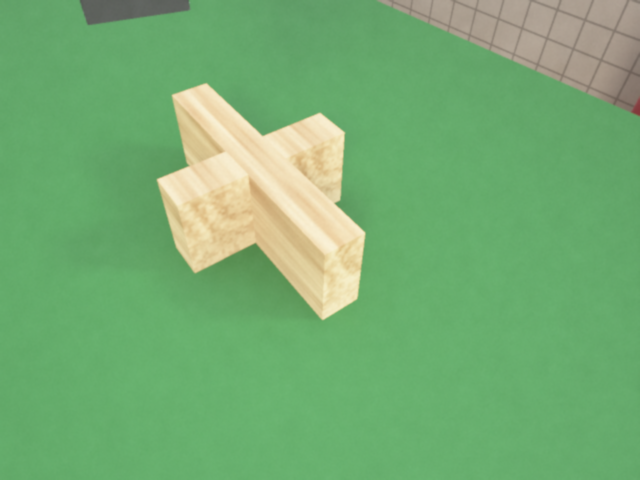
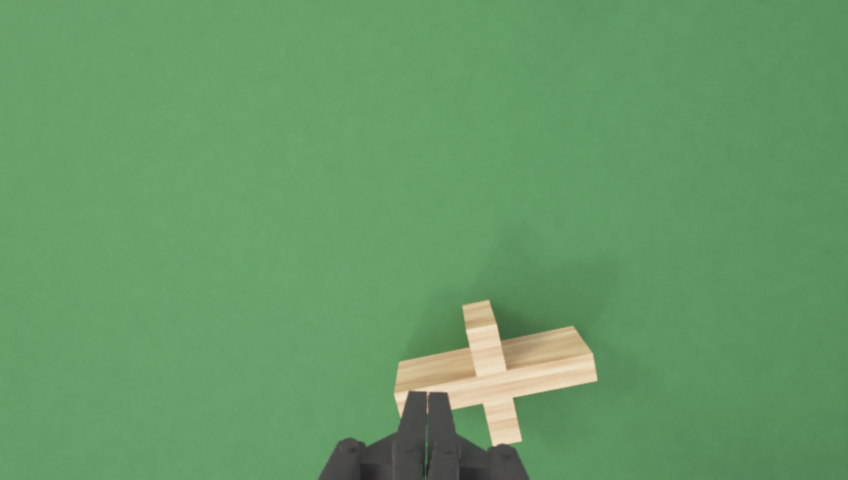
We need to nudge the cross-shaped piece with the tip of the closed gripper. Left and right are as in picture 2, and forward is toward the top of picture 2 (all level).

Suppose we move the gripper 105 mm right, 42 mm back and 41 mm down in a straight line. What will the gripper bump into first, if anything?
Nothing
